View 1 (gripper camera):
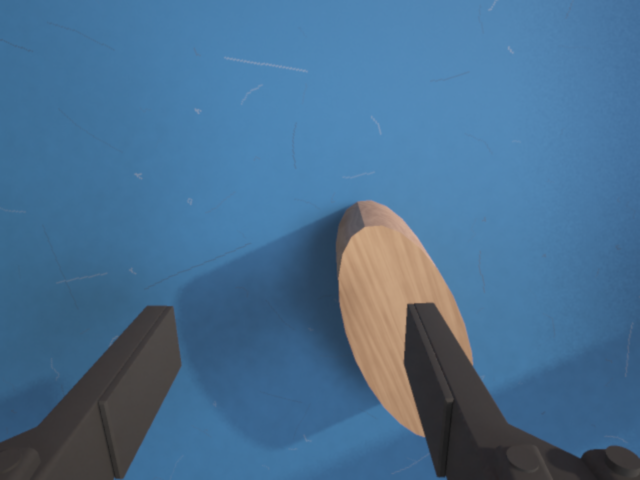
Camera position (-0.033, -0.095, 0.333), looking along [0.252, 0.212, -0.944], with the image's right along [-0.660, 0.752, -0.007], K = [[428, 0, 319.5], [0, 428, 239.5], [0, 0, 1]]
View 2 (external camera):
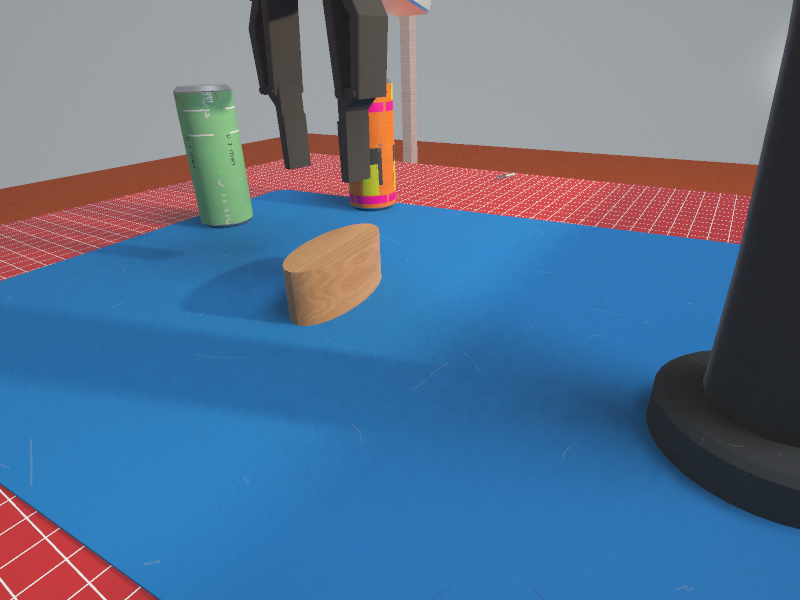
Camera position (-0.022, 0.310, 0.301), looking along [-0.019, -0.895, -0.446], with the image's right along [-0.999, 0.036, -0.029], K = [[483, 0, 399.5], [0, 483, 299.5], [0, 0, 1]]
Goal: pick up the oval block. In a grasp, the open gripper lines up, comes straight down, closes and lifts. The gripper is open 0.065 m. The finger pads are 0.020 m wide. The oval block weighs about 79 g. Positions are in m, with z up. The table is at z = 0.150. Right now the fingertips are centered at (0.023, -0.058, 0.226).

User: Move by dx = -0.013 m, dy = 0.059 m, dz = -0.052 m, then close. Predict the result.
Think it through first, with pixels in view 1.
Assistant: Open fingertips: (350, 328) and (504, 327)
Their height above the table: 0.024 m
Way in: a finger hits the oval block at (348, 339).
Answer: A finger hits the oval block on the way in.
